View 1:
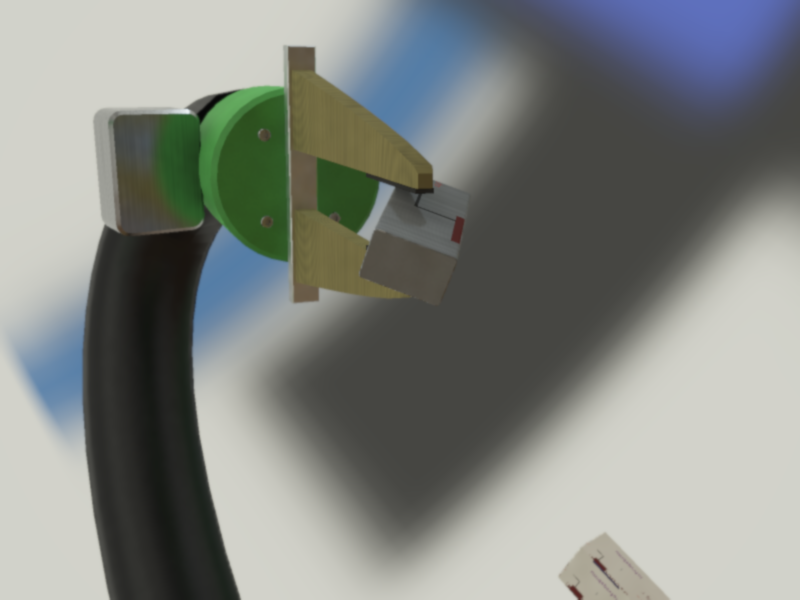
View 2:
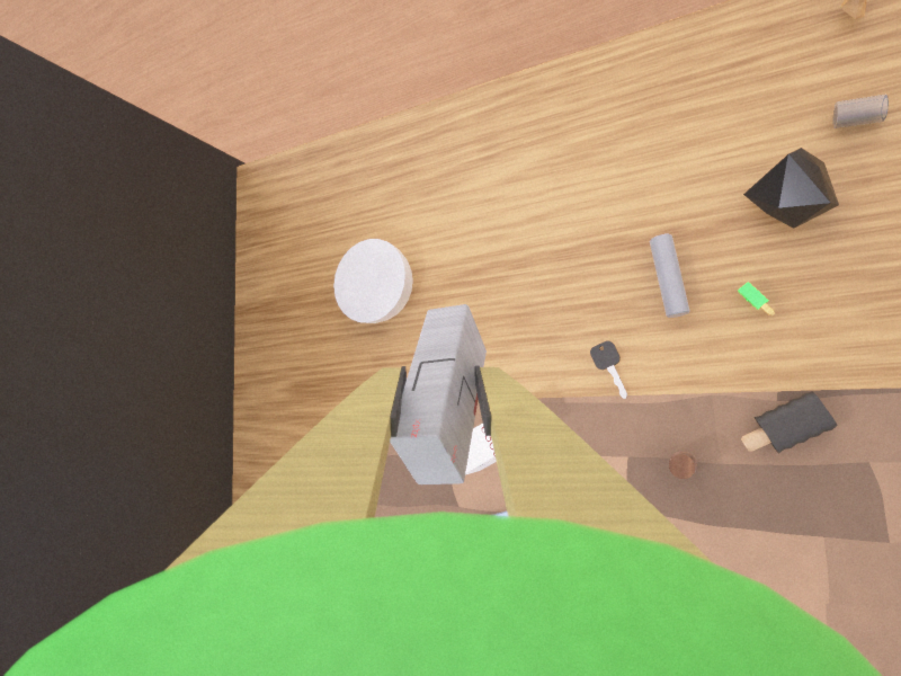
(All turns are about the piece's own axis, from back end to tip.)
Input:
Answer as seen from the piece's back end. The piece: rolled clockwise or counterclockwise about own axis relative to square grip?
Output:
Counterclockwise
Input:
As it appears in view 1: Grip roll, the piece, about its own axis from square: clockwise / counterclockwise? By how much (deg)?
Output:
19.4° clockwise
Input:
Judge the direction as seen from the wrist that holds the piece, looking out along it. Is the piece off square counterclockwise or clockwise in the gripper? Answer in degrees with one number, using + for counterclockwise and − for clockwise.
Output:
+19.4
